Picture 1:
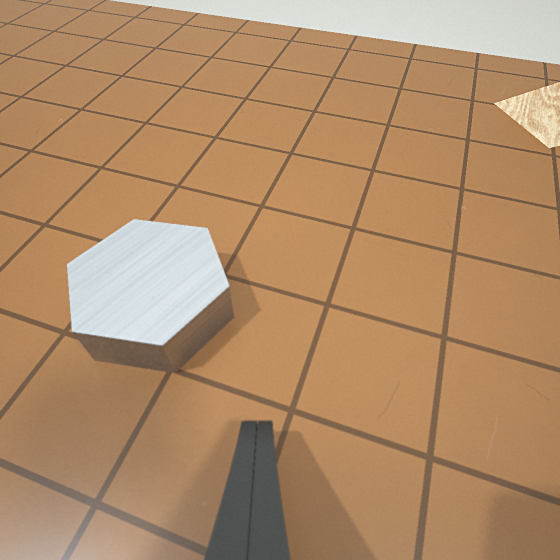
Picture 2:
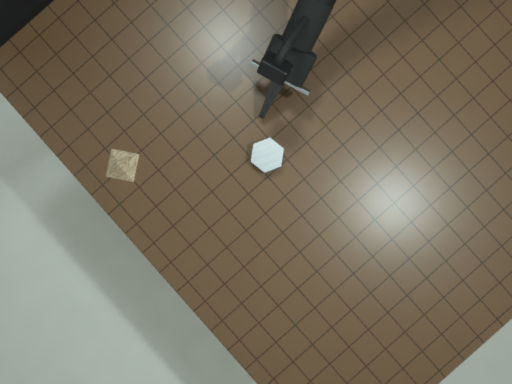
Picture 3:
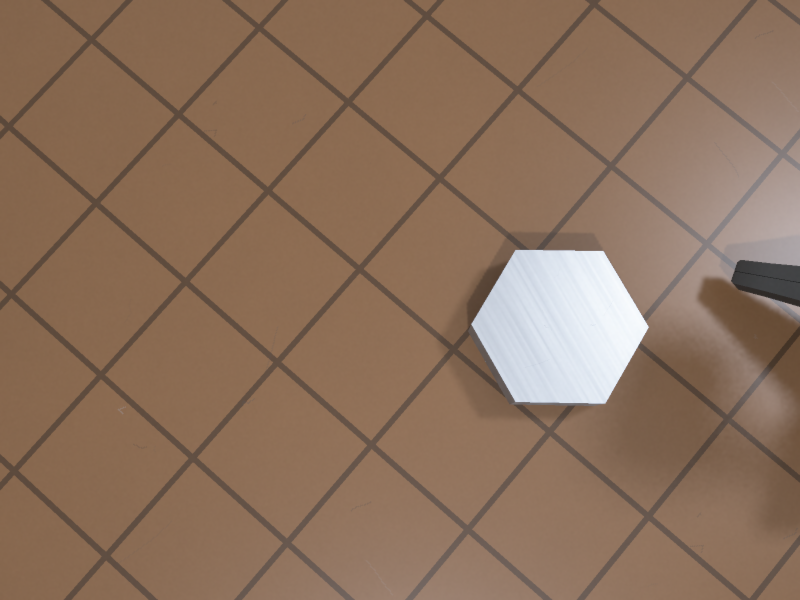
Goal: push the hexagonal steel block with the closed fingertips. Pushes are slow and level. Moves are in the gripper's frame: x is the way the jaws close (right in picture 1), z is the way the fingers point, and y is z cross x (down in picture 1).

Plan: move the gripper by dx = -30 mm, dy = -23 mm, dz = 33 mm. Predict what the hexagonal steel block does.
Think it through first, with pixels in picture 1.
The push goes from [257, 428] to [171, 311].
In picture 1, it goes mostly up.
The center of mass is at [153, 291]. Projected to the push's height, it's at [151, 286].
The push's line passes through the center of mass.
Pushing up, through the center of mass, slides it with almost no turn.
Answer: It slides along with almost no turn.

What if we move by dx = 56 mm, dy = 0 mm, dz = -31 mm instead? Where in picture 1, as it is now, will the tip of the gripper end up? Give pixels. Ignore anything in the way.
[517, 518]
